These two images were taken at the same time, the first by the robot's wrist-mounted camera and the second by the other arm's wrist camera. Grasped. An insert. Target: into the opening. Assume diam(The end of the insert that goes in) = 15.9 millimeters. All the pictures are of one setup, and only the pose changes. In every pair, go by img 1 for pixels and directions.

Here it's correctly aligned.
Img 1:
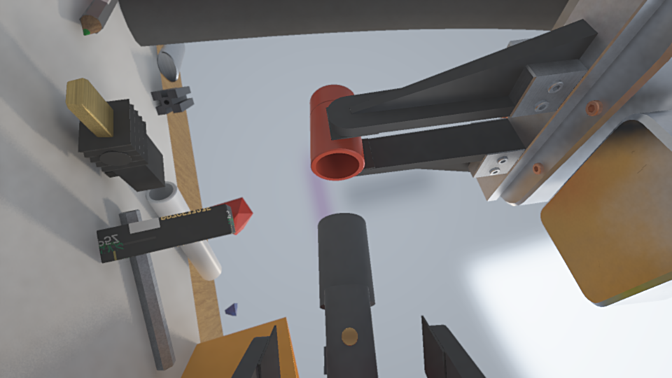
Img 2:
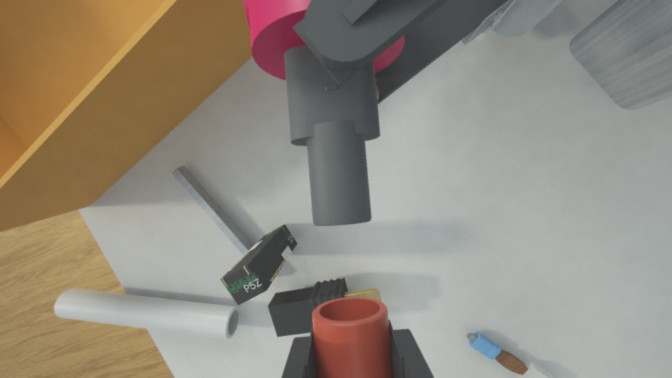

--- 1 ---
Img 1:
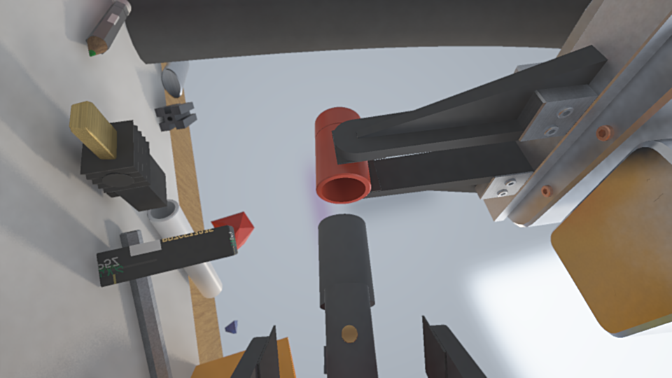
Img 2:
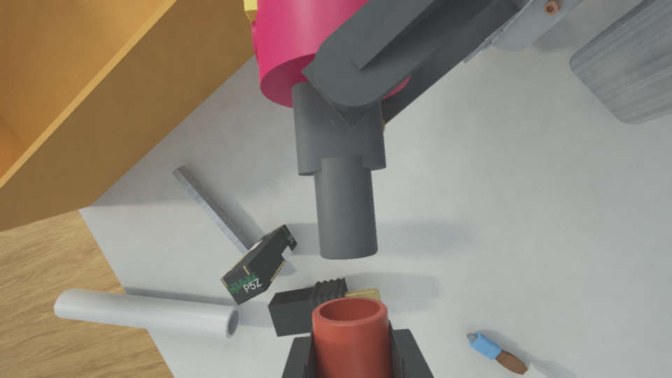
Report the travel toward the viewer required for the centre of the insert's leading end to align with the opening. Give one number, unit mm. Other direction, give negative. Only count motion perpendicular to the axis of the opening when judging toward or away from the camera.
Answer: -1.1

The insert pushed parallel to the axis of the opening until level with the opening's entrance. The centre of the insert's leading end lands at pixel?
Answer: (339, 189)

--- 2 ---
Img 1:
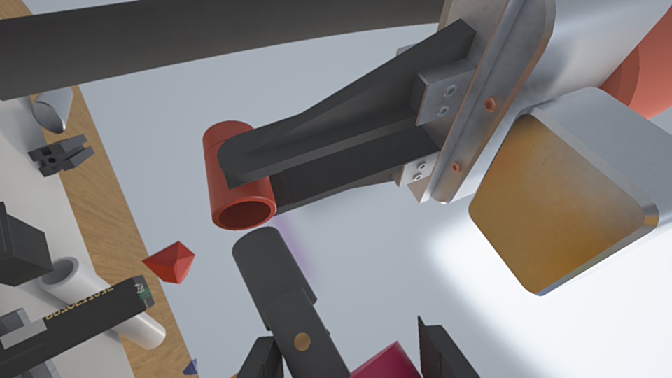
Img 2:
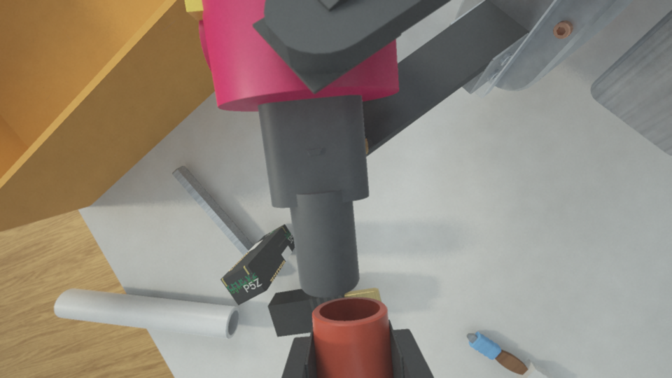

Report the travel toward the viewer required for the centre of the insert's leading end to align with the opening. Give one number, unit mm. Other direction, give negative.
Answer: +4.4

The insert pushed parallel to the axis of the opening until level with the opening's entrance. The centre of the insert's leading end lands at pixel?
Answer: (251, 220)

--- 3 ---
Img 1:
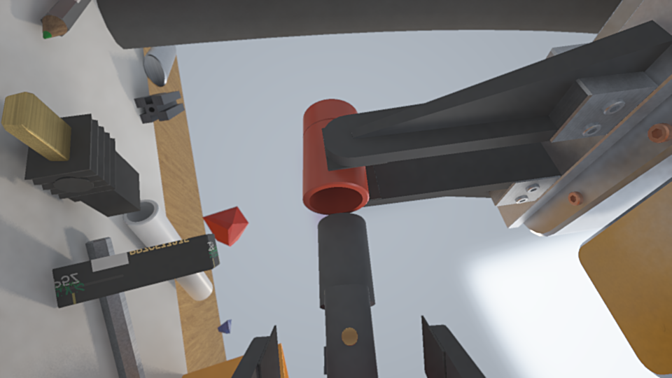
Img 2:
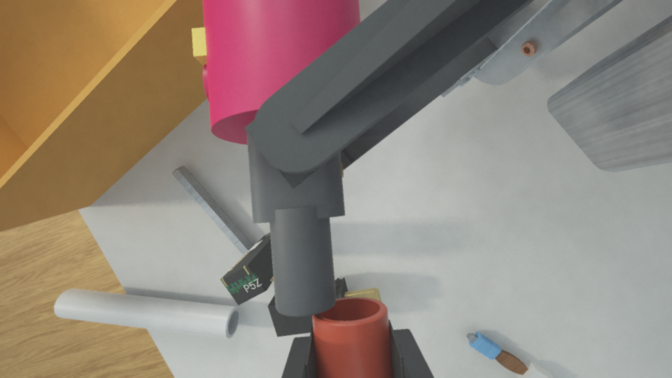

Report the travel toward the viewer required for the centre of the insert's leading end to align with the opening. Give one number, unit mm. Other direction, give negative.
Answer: +11.2

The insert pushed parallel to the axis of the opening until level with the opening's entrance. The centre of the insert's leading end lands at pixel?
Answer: (341, 217)

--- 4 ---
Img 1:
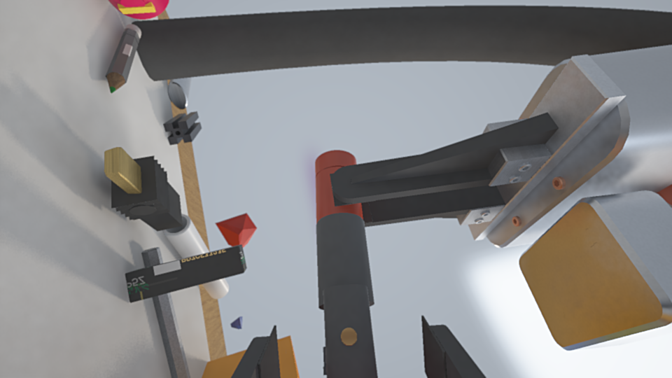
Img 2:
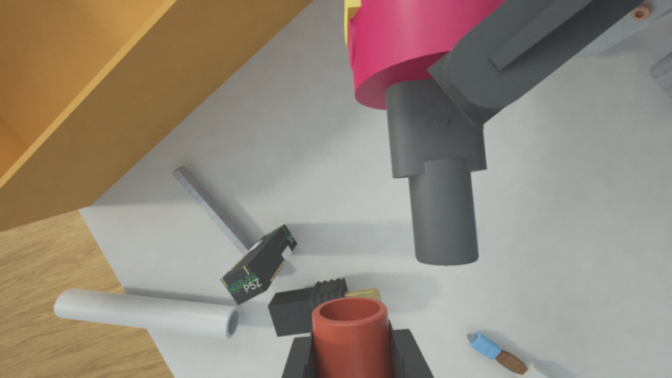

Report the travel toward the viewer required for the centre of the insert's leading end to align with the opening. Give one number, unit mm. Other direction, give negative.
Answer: -26.8

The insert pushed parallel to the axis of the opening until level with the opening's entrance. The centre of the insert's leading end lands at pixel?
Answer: (338, 194)
